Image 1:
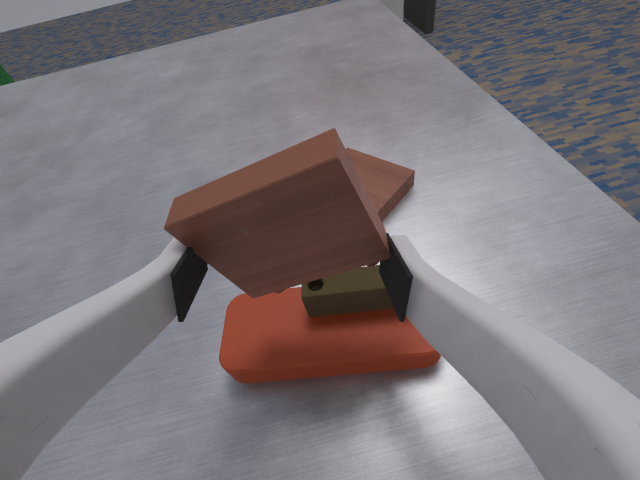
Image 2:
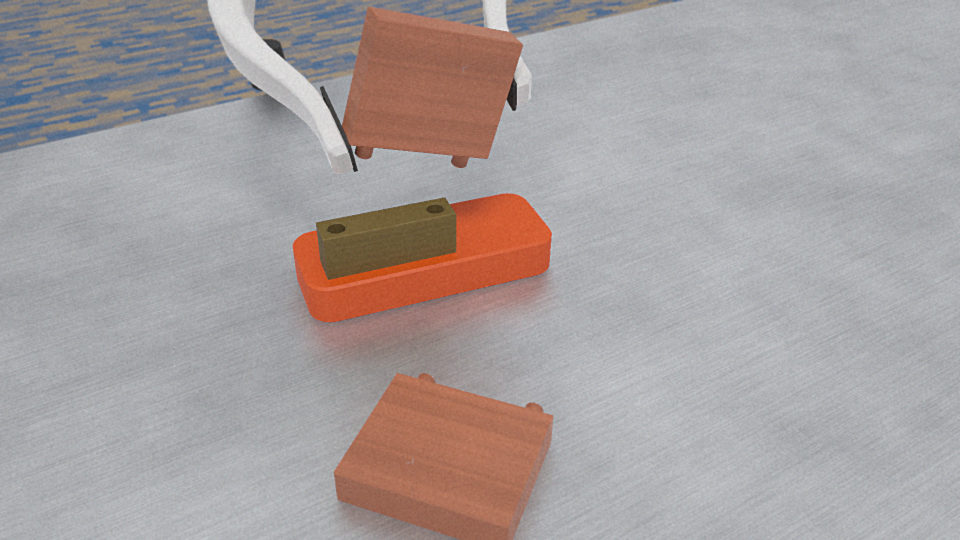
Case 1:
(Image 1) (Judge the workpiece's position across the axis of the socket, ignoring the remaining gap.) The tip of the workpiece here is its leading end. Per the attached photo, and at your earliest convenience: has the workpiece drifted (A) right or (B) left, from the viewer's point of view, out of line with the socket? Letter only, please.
B
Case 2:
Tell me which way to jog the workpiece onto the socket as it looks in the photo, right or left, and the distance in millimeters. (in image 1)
Right, 13 millimeters
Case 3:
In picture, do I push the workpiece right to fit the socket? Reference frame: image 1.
Yes
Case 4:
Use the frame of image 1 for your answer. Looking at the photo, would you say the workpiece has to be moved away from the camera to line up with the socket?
Yes
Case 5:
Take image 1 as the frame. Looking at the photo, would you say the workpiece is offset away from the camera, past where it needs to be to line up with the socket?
No
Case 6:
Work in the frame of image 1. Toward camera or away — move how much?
6 mm away from the camera.
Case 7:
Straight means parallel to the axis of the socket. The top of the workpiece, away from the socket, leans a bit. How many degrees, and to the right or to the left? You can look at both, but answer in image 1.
17° to the left
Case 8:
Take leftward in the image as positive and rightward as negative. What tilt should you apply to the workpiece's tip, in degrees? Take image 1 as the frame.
17°
